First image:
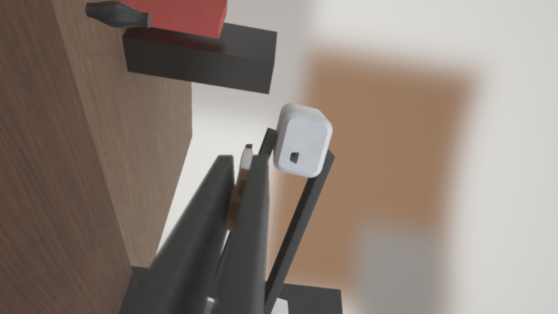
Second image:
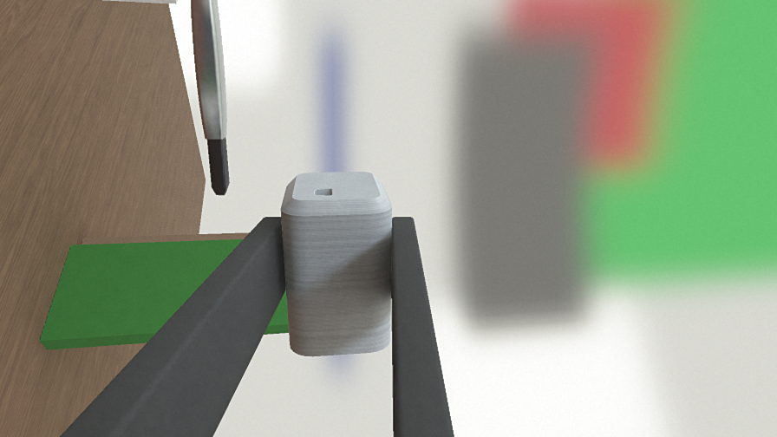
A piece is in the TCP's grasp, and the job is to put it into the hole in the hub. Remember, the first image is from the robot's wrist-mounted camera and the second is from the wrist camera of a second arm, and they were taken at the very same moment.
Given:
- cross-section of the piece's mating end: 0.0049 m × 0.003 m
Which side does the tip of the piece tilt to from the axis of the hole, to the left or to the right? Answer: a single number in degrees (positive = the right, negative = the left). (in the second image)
-1
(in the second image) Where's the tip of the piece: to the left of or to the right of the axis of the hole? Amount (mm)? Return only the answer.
20.8 mm left
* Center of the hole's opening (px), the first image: [294, 157]
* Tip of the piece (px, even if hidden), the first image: [248, 147]
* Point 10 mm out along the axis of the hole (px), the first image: [295, 163]
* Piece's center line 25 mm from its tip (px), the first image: [245, 164]
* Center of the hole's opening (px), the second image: [323, 191]
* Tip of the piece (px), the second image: [221, 193]
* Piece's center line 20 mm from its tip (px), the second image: [212, 94]
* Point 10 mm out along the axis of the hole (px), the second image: [321, 144]
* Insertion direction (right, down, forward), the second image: [-0.01, 0.95, 0.33]
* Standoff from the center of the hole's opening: 0.2 mm
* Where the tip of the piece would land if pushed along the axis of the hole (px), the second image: [221, 194]
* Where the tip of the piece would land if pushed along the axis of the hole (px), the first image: [248, 147]
